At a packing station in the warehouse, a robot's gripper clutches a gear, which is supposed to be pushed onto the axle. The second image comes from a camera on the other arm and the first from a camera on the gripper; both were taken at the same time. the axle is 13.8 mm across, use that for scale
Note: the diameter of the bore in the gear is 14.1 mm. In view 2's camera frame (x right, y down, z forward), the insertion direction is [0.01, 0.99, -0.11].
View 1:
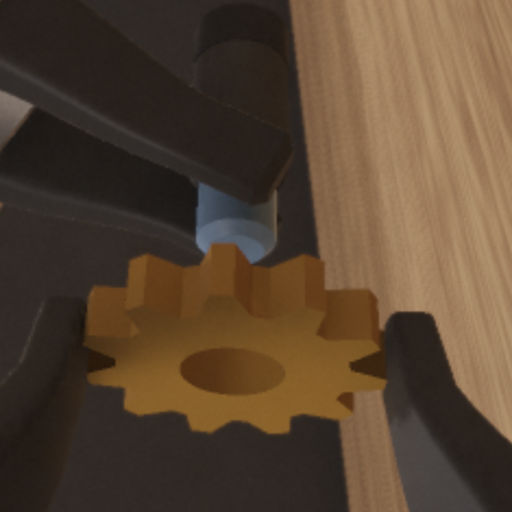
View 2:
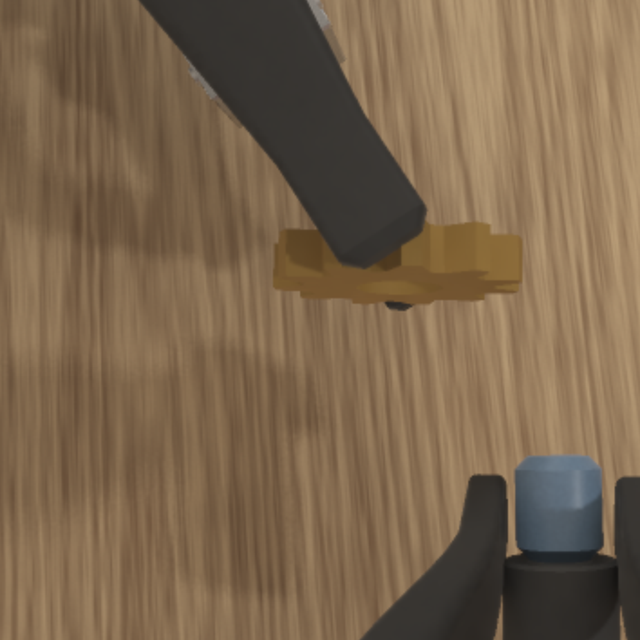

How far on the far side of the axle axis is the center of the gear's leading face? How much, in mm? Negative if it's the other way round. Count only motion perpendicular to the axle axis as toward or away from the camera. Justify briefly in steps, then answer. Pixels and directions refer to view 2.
View 2: leading end at (399, 288), axle at (557, 455)
View 1: leading end at (233, 323), axle at (235, 250)
Let g be the gap along the axis, d the offset away from view 2's camera, and s the offset to the right in view 2
s ≈ -25.3 mm
In view 2 it looks 27.5 mm out along the axis: 1.0 g + 0.03 d = 27.5
In view 1 it looks 0.0 mm across the axis (right is positive): 1.0 d + 0.05 s = 0.0
Solving: g = 27.5 mm, d = 1.3 mm
Answer: 1.3
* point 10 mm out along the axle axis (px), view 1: (234, 302)
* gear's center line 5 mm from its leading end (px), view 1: (232, 356)
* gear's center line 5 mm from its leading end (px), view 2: (399, 258)
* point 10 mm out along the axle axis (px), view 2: (556, 393)
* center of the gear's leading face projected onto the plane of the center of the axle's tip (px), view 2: (399, 457)
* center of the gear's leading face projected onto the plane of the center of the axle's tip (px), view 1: (238, 162)
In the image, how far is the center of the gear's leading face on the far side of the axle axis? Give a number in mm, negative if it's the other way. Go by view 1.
-25.3
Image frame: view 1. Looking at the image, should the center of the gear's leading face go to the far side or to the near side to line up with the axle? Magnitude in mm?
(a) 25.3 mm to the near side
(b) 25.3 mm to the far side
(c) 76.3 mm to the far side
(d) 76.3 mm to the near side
b
